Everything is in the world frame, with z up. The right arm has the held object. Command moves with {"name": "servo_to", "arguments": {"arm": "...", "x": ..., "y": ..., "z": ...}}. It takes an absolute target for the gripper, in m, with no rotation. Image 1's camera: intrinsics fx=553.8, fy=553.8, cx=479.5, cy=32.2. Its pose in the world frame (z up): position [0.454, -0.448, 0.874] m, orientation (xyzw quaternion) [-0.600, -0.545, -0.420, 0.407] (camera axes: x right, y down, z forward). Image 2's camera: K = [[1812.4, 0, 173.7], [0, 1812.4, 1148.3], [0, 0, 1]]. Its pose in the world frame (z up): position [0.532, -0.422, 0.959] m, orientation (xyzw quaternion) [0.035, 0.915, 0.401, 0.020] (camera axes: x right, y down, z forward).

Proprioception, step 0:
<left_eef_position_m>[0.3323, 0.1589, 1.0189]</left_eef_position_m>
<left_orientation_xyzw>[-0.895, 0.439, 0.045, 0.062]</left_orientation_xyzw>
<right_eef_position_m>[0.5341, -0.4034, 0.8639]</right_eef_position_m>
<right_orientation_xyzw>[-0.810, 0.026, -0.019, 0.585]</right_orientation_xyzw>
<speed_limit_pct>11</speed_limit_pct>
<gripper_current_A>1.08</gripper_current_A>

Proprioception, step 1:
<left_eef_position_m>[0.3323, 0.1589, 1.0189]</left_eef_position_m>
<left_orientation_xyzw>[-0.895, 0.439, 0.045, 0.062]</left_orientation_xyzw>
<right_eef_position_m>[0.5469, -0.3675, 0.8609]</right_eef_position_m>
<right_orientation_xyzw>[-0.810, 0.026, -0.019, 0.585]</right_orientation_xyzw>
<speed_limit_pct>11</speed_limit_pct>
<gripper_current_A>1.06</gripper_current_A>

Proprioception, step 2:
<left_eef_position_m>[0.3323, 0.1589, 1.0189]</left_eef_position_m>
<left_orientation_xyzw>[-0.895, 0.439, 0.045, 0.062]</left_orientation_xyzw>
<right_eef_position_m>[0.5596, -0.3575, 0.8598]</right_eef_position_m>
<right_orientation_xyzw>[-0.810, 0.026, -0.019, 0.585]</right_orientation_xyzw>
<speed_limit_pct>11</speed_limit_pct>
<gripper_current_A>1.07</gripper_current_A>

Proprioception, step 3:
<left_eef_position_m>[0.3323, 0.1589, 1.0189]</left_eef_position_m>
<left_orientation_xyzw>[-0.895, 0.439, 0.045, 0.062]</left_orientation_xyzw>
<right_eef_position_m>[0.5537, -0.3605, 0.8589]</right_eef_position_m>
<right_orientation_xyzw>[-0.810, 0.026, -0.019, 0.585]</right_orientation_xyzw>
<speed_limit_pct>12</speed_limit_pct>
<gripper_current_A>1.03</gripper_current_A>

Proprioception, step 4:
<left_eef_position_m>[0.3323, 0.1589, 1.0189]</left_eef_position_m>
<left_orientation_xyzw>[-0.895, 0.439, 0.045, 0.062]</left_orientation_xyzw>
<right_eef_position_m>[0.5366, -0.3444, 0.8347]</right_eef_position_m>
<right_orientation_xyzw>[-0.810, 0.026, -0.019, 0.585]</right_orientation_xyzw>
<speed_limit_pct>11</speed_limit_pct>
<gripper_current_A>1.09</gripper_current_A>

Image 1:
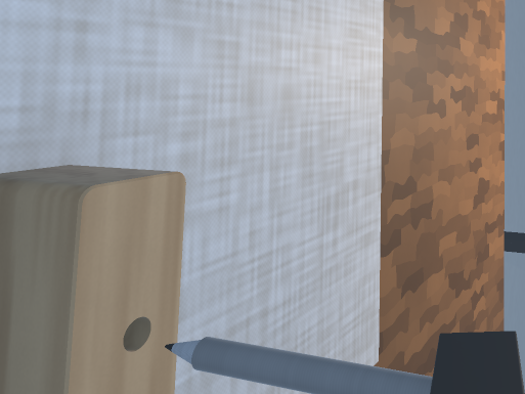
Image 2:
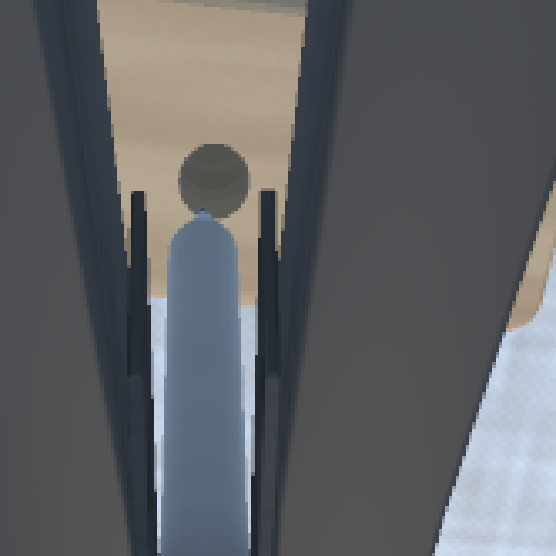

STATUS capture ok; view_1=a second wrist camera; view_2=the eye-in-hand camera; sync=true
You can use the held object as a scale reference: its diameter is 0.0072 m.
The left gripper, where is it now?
[0.3323, 0.1589, 1.0189]
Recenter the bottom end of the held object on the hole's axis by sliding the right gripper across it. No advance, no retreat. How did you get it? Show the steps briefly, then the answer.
Now at [0.5366, -0.3444, 0.8347]
Move by [-0.0012, 0.0007, 0.0000]
x: 0.5366 - 0.0012 = 0.5354
y: -0.3444 + 0.0007 = -0.3437
z: 0.8347 + 0.0000 = 0.8347
Final answer: {"name": "servo_to", "arguments": {"arm": "right", "x": 0.5354, "y": -0.3437, "z": 0.8347}}
